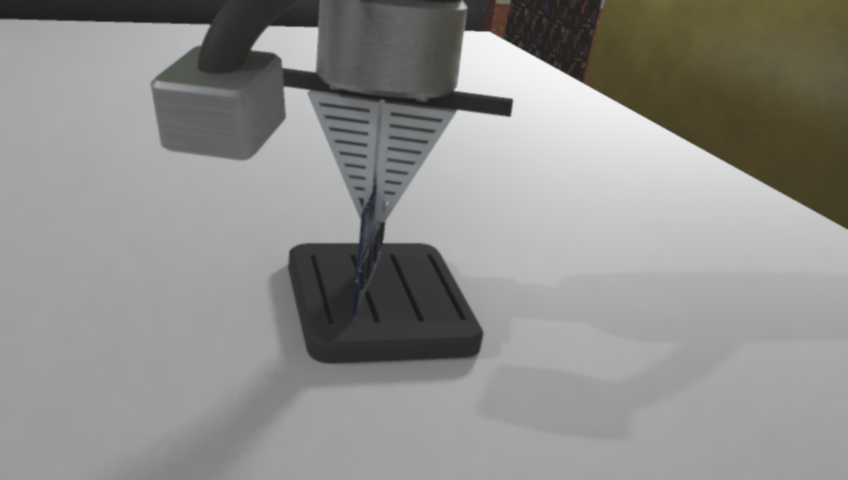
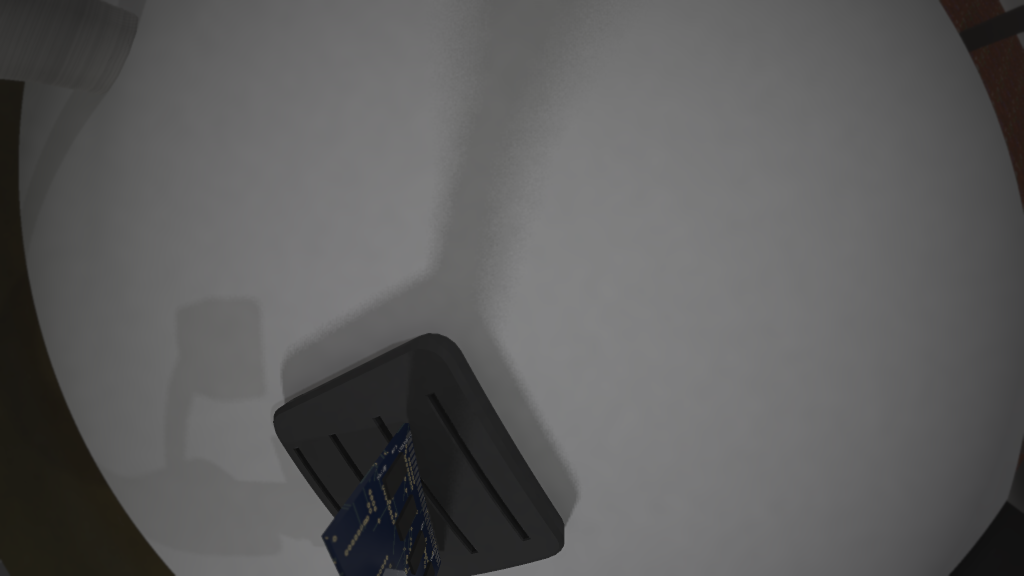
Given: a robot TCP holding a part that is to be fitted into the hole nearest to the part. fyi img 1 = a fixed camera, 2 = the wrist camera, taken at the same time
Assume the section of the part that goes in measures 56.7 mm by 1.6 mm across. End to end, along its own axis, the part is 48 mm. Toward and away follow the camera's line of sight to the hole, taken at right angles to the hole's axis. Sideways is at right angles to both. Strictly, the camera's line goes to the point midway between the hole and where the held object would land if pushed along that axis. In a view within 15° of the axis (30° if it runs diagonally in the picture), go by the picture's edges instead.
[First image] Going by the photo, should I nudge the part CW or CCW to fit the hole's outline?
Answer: Nudge it 23° CCW.
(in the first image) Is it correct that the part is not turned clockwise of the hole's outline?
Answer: No
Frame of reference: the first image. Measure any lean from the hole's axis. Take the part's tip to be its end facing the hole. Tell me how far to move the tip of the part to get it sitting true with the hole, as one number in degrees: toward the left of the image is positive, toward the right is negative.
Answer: 2°
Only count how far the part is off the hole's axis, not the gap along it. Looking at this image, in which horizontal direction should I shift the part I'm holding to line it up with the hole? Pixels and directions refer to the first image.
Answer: To the left.
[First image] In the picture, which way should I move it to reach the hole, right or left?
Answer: left
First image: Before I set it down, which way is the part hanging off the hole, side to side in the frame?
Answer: Right
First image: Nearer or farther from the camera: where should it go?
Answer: nearer
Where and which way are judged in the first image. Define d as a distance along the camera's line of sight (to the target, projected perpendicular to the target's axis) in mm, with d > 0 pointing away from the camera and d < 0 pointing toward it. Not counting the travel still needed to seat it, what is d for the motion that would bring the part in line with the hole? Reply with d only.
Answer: -2
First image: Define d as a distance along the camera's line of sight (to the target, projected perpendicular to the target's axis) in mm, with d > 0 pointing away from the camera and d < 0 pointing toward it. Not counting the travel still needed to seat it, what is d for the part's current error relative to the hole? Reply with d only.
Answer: 2
